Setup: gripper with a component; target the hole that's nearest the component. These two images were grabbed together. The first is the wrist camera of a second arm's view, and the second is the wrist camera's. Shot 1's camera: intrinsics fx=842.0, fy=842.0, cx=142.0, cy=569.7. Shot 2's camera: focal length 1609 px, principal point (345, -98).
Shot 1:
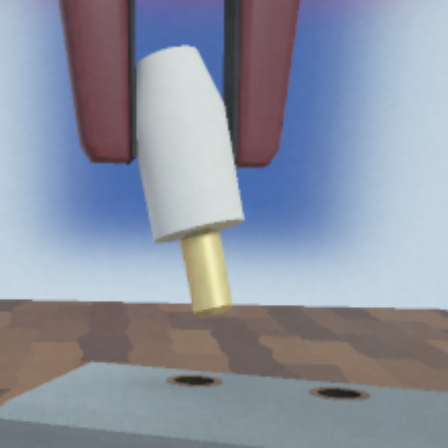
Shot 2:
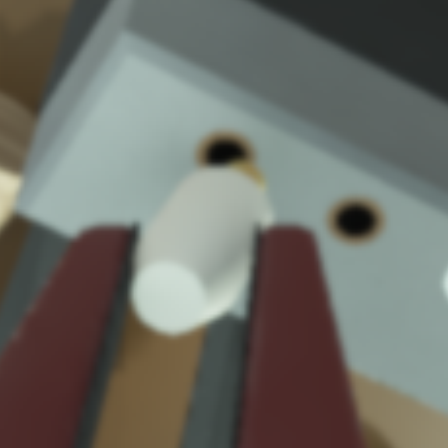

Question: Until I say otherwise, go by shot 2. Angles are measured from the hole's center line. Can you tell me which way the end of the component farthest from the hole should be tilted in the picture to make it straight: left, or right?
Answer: Right

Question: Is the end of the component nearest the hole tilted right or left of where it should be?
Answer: right

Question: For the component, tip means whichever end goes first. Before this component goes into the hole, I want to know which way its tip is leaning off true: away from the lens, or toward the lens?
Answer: Away from the lens

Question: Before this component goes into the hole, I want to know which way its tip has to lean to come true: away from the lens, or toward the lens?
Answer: Toward the lens

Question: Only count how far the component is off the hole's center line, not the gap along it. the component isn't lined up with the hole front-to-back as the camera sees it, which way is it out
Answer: forward, toward the camera

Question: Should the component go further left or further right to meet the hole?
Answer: left

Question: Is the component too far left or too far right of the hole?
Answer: right

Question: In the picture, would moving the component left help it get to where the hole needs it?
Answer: Yes
